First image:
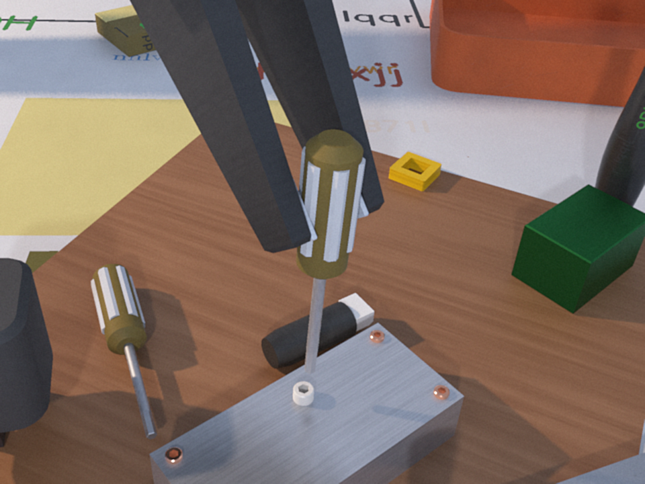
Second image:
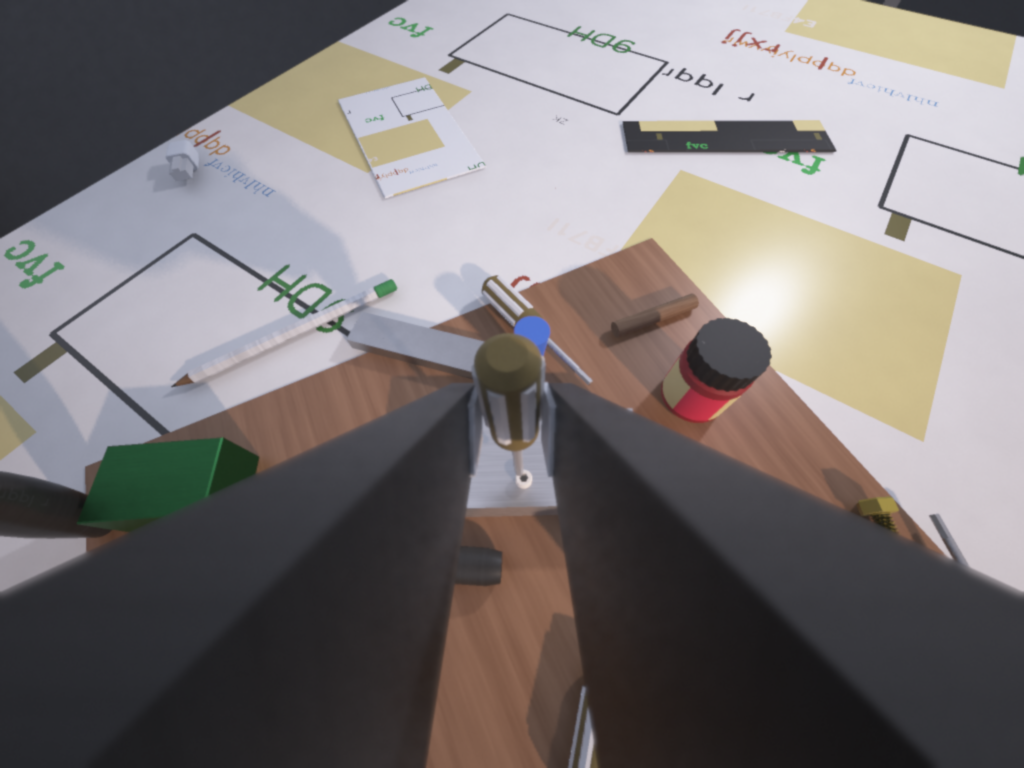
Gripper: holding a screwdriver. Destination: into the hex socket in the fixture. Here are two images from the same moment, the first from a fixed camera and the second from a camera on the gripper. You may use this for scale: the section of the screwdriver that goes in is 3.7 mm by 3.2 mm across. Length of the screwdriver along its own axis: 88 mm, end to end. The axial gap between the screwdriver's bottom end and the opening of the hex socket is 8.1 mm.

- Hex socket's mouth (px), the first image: (303, 388)
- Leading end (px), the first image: (309, 370)
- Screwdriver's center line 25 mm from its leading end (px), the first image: (315, 315)
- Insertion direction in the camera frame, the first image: [-0.04, 0.78, 0.63]
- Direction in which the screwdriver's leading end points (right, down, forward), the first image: [-0.08, 0.78, 0.62]
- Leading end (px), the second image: (519, 472)
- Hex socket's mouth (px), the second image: (523, 477)
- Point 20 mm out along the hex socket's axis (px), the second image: (524, 464)
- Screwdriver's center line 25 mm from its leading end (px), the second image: (517, 451)
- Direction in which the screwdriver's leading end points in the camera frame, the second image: [0.04, 0.48, 0.88]
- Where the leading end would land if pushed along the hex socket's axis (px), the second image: (519, 477)
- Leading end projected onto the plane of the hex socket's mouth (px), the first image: (308, 386)
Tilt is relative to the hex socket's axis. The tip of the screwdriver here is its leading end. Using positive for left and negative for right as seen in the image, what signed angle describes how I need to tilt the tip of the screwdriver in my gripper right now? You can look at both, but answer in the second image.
2°
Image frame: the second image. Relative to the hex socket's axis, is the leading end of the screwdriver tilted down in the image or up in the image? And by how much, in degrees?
1° down
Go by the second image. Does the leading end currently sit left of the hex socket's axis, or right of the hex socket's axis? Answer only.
Left
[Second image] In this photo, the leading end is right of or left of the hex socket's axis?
Left
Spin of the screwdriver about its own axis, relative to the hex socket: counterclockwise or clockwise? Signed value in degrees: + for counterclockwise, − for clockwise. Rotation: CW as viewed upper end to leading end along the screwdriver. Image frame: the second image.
-1
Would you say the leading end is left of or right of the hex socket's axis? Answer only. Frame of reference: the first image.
Right
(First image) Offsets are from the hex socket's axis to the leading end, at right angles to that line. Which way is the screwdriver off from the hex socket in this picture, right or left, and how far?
Right, 1.6 mm
